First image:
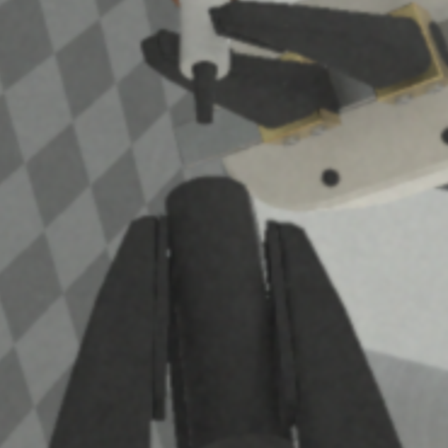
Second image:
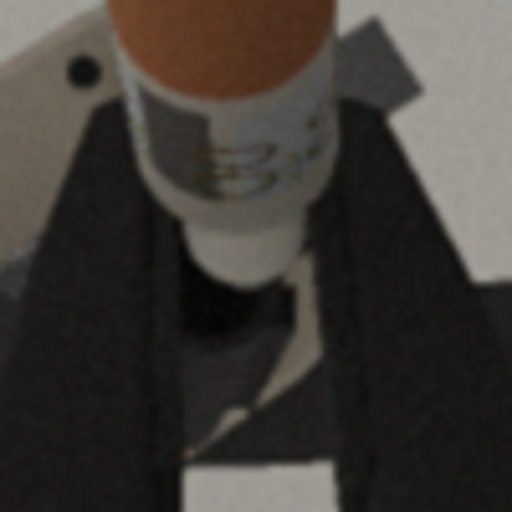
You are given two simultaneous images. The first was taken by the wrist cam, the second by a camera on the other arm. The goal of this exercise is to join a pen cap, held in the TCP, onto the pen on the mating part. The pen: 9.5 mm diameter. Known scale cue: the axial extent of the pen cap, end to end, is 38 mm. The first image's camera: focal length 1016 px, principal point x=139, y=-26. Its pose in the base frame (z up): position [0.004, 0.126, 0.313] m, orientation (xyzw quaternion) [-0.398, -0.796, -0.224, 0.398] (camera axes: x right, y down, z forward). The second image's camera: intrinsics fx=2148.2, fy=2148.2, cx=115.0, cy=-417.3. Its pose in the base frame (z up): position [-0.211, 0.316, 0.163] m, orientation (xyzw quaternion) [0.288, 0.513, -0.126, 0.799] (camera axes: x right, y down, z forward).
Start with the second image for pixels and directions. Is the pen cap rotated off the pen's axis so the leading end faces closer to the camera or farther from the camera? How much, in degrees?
2° closer

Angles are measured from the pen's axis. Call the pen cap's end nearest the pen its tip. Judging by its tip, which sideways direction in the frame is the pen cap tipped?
Right

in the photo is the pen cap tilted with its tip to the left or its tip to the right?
right

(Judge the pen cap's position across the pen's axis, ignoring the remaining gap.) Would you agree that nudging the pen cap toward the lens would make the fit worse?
No

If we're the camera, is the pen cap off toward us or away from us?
away from us

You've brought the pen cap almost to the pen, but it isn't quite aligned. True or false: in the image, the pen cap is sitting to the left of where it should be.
True

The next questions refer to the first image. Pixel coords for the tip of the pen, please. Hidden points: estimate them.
x=204, y=120

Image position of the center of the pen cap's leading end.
x=207, y=199

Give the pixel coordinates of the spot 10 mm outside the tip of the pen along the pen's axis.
x=204, y=172

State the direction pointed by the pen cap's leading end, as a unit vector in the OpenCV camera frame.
[-0.08, -0.69, 0.72]

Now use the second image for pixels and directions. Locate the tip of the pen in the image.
x=250, y=273

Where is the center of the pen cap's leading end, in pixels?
x=205, y=271

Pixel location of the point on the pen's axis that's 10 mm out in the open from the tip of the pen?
x=254, y=314

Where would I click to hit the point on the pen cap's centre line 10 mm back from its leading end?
x=193, y=304

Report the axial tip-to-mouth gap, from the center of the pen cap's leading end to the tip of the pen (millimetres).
18.7

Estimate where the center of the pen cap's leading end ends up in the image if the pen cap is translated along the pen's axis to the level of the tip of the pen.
x=193, y=192

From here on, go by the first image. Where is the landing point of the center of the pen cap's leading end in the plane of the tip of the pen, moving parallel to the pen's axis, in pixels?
x=207, y=96
